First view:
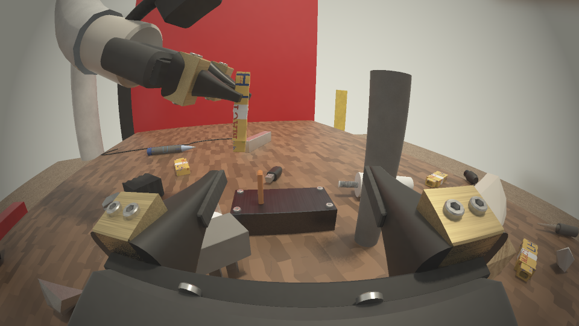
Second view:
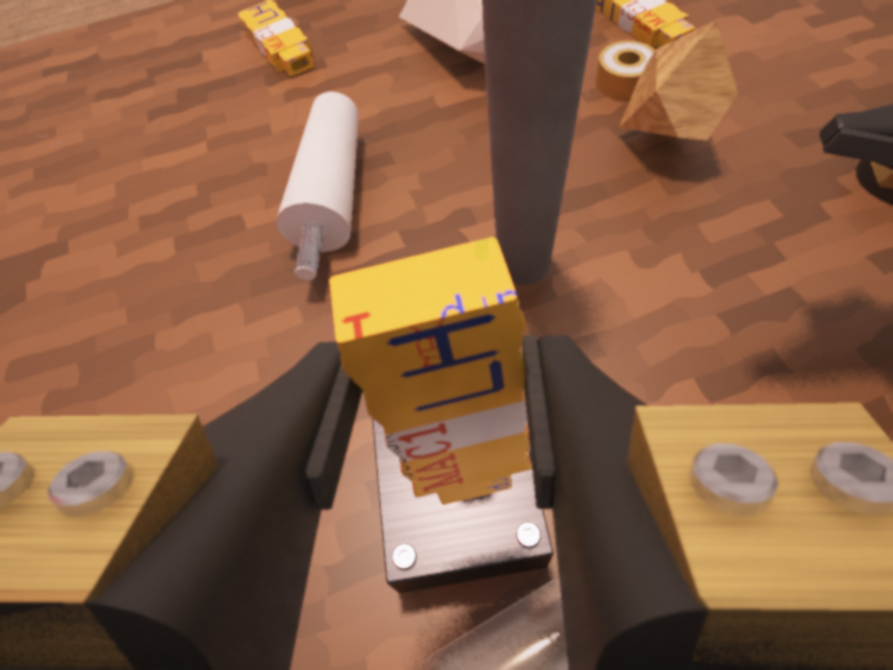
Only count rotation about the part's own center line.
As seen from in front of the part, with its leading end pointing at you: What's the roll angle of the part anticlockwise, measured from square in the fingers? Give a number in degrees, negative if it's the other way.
-13

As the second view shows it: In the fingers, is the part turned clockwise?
no
